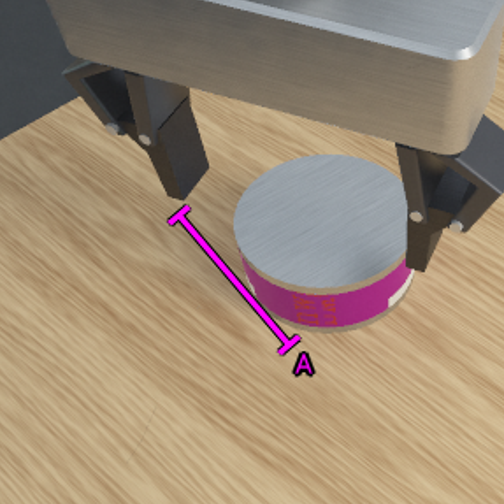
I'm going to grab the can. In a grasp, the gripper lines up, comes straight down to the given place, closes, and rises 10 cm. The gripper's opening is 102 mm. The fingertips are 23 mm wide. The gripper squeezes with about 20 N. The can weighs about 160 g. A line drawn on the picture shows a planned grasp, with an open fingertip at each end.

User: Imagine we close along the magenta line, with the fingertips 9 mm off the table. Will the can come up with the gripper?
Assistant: No
